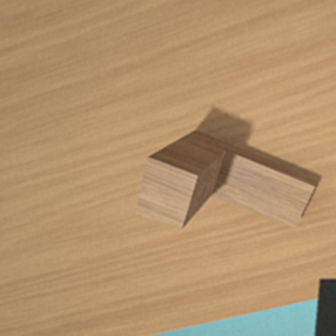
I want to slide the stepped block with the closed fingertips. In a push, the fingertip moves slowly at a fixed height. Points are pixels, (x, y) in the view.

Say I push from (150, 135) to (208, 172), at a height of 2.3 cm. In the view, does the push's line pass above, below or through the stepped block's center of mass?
Through it

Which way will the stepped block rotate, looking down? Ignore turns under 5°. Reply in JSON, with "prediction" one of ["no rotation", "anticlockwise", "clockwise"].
{"prediction": "no rotation"}
